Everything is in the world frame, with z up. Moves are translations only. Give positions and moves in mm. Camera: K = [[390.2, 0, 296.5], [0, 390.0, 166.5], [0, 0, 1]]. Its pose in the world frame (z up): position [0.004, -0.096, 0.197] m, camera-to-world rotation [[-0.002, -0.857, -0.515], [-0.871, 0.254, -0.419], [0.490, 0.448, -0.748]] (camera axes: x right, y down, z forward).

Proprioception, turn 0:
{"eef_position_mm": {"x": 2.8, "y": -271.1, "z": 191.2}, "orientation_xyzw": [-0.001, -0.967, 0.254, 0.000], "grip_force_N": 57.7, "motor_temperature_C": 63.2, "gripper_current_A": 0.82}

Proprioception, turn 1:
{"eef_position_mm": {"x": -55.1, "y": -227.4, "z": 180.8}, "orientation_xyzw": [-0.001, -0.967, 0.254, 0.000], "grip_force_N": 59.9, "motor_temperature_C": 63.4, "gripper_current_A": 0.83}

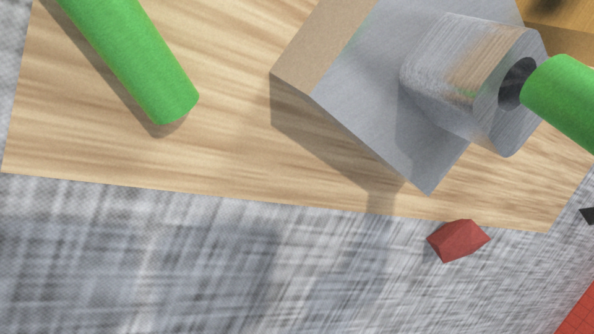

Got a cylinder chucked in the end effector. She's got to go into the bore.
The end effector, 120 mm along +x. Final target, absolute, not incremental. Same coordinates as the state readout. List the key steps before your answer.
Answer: Now at {"x": -55.1, "y": -227.4, "z": 180.8}
Move by {"x": 120.0, "y": 0.0, "z": 0.0}
x: -55.1 + 120.0 = 64.9
y: -227.4 + 0.0 = -227.4
z: 180.8 + 0.0 = 180.8
Answer: {"x": 64.9, "y": -227.4, "z": 180.8}
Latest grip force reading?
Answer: 59.9 N
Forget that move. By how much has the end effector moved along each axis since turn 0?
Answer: {"x": -57.9, "y": 43.7, "z": -10.4}
